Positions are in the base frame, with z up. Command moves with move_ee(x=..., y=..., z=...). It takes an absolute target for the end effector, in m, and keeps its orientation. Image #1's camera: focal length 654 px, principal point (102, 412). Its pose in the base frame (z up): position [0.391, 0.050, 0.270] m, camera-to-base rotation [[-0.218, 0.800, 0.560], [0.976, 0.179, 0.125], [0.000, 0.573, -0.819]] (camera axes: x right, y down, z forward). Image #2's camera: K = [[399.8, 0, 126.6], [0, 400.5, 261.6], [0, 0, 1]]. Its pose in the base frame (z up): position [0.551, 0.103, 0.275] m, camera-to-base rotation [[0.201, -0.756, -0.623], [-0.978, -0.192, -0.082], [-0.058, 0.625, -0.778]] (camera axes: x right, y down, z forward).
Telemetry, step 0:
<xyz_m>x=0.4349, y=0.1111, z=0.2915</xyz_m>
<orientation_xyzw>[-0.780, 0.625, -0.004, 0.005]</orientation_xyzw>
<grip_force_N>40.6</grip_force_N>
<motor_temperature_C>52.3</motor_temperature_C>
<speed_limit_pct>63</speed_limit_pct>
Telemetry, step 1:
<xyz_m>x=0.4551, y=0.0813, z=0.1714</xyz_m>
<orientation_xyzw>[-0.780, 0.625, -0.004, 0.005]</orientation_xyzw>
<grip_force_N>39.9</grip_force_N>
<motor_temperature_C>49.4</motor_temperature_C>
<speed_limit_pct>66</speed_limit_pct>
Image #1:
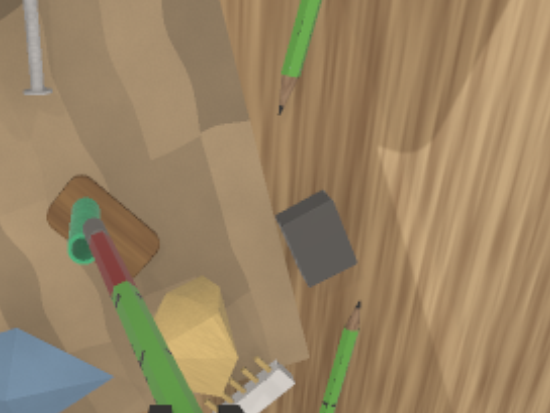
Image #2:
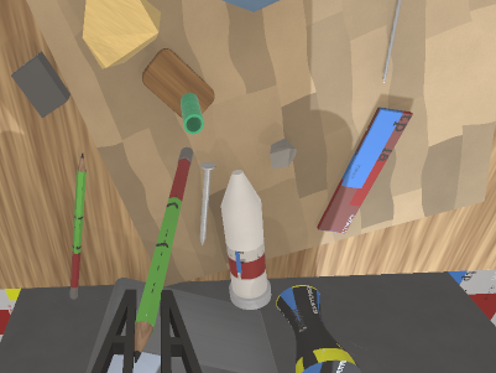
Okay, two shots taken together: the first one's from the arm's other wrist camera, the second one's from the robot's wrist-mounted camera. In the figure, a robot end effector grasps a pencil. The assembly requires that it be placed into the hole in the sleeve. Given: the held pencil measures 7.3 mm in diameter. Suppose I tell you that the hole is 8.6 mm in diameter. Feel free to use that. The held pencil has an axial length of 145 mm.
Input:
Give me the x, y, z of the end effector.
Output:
x=0.4551, y=0.0813, z=0.1714

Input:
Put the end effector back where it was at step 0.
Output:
move_ee(x=0.4349, y=0.1111, z=0.2915)

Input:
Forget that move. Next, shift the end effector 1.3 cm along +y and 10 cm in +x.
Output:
move_ee(x=0.5551, y=0.0943, z=0.1714)

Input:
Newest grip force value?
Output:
39.9 N

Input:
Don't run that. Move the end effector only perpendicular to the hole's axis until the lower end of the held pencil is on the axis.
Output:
move_ee(x=0.4674, y=0.0803, z=0.1714)
